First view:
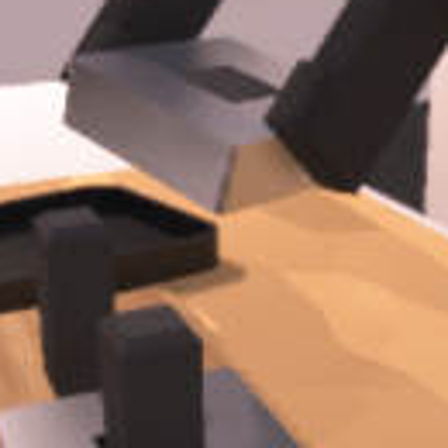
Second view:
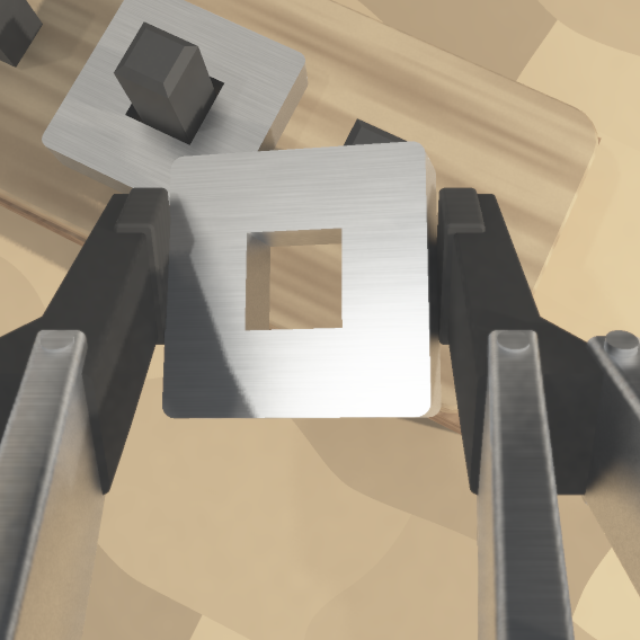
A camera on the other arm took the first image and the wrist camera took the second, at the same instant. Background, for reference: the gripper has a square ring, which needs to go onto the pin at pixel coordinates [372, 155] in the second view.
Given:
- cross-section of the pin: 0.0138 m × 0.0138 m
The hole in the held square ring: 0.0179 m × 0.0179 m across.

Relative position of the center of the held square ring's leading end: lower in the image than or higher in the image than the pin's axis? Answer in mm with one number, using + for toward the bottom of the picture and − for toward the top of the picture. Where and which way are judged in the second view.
31
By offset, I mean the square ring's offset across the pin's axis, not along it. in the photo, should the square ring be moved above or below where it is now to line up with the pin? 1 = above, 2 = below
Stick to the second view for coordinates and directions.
1
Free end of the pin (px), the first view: (70, 217)
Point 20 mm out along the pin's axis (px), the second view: (373, 122)
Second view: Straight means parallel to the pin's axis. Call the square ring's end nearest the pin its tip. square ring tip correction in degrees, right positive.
-12
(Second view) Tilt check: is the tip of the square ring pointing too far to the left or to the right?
right
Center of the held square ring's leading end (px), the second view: (314, 290)
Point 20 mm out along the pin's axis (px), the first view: (66, 122)
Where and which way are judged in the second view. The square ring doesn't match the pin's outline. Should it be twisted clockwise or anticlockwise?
clockwise
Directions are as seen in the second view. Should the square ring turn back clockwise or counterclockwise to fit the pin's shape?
clockwise
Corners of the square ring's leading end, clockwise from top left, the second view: (199, 176), (435, 161), (441, 417), (192, 419)
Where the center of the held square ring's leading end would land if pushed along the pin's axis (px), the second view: (316, 299)
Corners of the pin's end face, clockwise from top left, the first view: (42, 213), (87, 206), (99, 221), (52, 228)
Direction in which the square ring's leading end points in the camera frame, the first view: [-0.27, 0.77, 0.58]
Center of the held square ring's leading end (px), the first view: (215, 146)
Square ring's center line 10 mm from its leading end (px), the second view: (300, 282)
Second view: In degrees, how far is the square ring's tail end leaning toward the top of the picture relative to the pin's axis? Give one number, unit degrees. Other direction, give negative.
-3
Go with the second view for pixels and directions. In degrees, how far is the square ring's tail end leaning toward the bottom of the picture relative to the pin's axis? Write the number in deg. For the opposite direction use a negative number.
3
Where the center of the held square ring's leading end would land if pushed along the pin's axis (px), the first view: (215, 192)
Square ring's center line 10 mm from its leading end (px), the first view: (225, 104)
